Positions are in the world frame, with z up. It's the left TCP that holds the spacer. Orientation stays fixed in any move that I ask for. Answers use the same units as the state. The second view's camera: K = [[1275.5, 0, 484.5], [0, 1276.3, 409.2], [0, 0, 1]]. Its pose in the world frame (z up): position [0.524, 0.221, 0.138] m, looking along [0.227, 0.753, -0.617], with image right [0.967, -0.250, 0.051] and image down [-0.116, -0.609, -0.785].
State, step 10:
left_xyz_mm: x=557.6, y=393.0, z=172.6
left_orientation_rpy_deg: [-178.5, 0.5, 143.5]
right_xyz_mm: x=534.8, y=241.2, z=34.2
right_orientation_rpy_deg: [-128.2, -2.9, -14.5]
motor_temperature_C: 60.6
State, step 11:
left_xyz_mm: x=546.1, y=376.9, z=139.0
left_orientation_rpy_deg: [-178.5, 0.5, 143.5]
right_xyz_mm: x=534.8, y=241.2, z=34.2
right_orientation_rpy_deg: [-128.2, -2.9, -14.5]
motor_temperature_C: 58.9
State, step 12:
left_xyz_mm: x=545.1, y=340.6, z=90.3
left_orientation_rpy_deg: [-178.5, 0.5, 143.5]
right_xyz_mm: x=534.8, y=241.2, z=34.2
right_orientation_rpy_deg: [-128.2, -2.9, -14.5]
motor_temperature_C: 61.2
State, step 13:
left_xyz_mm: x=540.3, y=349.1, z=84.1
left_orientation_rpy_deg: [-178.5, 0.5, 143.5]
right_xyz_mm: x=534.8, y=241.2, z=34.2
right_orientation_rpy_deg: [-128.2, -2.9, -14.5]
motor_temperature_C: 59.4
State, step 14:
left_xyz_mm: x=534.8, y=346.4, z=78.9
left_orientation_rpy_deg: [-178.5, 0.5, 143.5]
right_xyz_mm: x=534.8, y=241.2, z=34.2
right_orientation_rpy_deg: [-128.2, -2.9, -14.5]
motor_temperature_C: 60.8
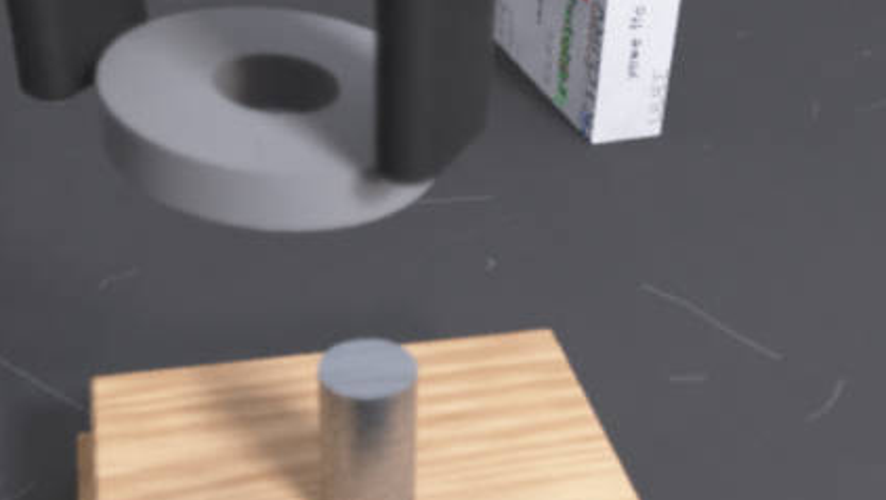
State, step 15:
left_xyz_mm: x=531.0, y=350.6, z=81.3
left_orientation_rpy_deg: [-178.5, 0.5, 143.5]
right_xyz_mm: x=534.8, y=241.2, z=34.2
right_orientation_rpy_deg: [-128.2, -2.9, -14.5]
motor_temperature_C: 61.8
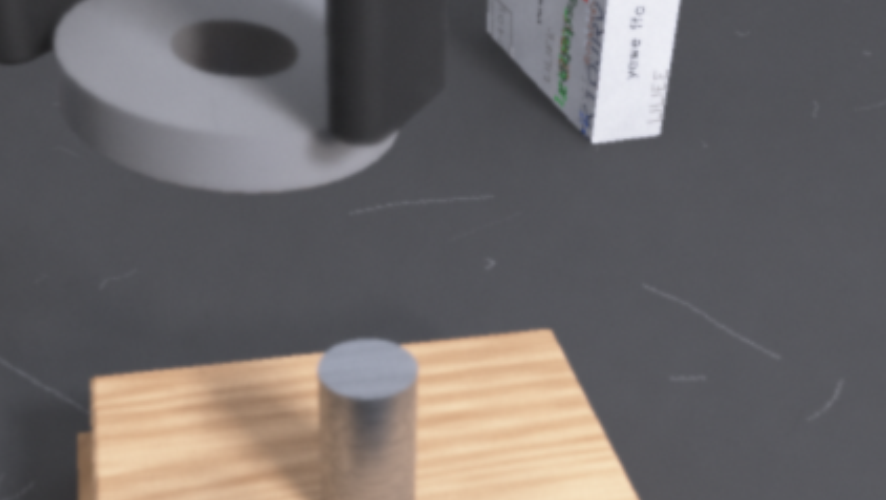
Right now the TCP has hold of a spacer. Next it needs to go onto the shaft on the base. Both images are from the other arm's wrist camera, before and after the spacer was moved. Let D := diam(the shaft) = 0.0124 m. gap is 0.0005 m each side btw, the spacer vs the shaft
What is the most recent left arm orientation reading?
[-178.5, 0.5, 143.5]
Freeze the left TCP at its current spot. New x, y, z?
x=531.0, y=350.6, z=81.3
